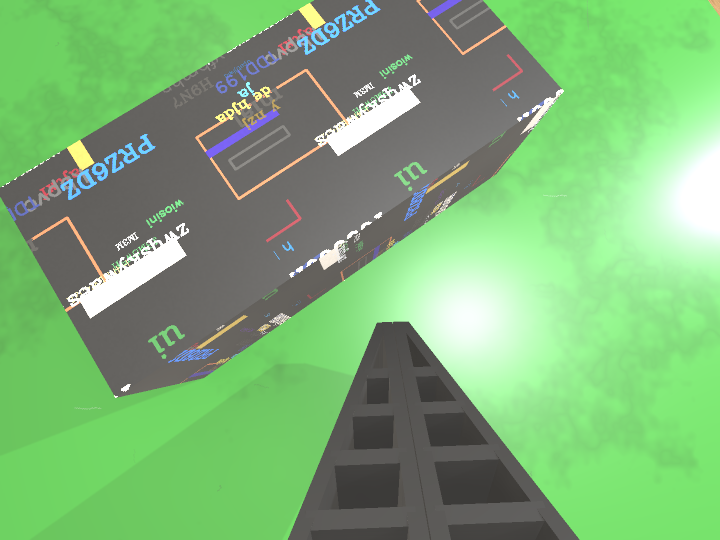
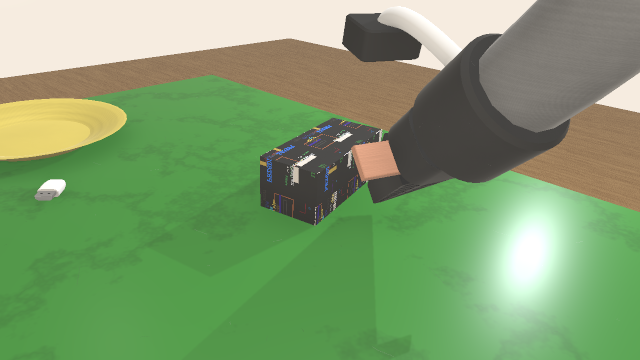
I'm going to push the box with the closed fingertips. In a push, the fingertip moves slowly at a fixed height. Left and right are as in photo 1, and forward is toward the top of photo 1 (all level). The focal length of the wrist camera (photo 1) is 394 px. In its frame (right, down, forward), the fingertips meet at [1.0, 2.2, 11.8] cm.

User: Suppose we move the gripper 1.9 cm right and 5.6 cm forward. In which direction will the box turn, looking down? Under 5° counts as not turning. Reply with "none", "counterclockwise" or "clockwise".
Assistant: counterclockwise

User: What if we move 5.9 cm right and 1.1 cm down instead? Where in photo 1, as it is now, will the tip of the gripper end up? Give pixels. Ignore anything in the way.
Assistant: [568, 344]

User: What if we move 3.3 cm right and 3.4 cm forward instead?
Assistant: [496, 235]

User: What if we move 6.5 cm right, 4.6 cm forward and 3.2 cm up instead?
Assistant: [670, 149]
